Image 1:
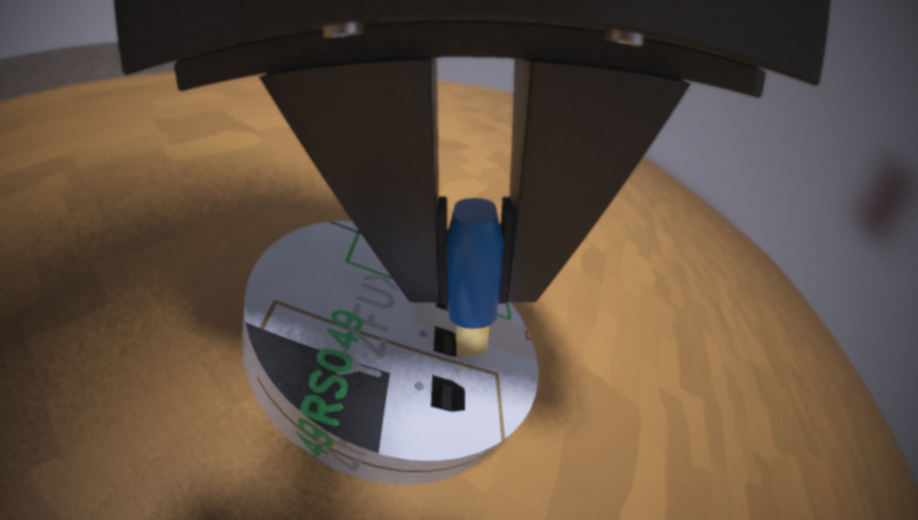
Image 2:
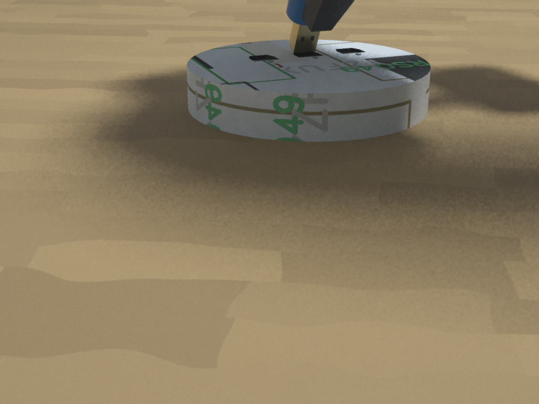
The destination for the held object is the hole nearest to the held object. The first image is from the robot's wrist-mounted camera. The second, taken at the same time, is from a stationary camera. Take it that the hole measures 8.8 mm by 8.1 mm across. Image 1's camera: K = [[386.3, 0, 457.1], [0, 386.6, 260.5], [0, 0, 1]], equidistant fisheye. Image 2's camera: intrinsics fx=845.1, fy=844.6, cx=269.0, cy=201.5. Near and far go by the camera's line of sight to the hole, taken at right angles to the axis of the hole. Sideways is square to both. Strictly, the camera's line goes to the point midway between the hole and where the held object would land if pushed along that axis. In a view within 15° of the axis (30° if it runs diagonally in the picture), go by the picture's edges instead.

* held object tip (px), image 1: [471, 344]
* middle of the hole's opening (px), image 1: [449, 342]
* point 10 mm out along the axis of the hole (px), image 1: [466, 315]
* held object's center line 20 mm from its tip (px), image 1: [473, 280]
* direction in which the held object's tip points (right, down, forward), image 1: [0.00, 0.82, 0.57]
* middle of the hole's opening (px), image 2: [306, 54]
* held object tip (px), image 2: [300, 46]
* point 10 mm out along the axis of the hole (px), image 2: [307, 24]
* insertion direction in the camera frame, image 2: [0.00, 0.93, 0.37]
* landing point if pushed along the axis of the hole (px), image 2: [300, 51]
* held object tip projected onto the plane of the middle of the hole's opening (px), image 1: [468, 348]
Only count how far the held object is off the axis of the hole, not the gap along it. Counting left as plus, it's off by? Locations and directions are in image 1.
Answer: -4.8 mm
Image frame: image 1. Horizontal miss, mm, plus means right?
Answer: 4.8 mm
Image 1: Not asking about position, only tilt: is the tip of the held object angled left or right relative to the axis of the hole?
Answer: right
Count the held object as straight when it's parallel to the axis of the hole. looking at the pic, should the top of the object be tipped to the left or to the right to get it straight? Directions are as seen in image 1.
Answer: right
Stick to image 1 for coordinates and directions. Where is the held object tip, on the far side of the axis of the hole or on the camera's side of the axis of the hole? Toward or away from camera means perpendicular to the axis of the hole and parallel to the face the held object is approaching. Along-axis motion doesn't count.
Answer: far side
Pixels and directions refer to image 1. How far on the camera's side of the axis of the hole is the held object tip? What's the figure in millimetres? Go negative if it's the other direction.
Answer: -2.2
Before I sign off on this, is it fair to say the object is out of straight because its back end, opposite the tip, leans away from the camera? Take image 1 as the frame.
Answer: No
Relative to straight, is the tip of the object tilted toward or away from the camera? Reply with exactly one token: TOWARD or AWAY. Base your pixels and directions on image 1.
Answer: AWAY
